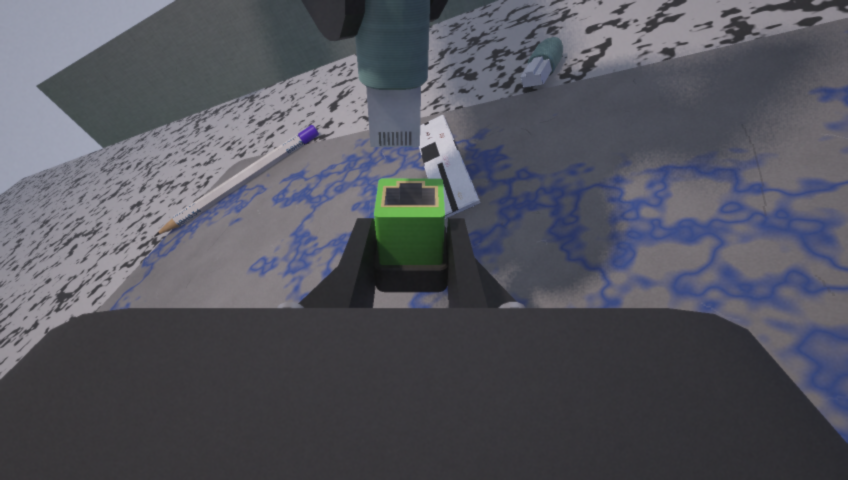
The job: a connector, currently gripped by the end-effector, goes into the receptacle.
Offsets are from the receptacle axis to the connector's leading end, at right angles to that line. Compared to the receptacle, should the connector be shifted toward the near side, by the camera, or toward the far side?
Toward the near side, 6.7 mm.

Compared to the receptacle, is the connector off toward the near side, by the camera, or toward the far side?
Toward the far side, 6.7 mm.

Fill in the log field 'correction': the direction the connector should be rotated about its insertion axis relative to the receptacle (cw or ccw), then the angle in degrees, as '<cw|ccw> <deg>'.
cw 4.1

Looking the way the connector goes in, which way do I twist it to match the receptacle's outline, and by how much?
Clockwise, 4.1°

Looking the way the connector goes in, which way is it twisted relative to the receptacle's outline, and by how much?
Counterclockwise, 4.1°

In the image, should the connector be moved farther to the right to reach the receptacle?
Yes

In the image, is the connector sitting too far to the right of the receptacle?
No

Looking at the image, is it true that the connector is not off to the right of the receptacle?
Yes
